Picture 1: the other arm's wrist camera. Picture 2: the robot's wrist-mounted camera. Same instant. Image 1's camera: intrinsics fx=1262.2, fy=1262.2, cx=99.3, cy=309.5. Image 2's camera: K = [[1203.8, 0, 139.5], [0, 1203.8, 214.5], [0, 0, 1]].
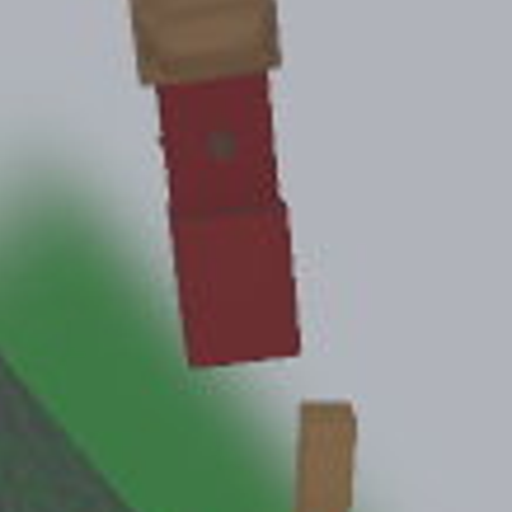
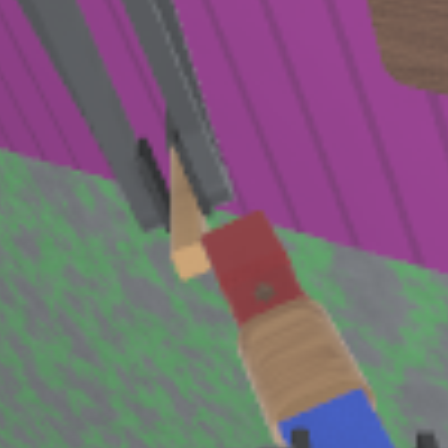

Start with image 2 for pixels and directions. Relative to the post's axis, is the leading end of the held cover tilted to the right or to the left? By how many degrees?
9 degrees left
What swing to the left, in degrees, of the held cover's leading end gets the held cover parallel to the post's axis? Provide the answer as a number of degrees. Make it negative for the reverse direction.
-9
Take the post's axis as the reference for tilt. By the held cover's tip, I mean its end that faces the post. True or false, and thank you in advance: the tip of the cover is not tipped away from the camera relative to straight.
True
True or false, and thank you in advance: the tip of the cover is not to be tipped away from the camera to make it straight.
False
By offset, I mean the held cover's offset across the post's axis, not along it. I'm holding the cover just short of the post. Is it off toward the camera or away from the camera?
It's off toward the camera.
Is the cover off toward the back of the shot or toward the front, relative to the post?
Toward the front
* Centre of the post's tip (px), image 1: (328, 412)
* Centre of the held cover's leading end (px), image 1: (240, 347)
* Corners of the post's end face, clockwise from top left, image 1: (297, 401), (349, 401), (359, 423), (305, 423)
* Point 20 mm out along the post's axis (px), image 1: (339, 251)
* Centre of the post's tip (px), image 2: (190, 261)
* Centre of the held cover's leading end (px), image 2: (242, 249)
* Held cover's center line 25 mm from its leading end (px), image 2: (274, 315)
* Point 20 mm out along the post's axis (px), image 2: (192, 309)
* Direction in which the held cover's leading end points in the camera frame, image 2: [-0.13, -0.41, 0.90]
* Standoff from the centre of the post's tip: 9.4 mm
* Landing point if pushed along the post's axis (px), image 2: (239, 228)
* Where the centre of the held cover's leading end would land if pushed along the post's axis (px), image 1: (237, 422)
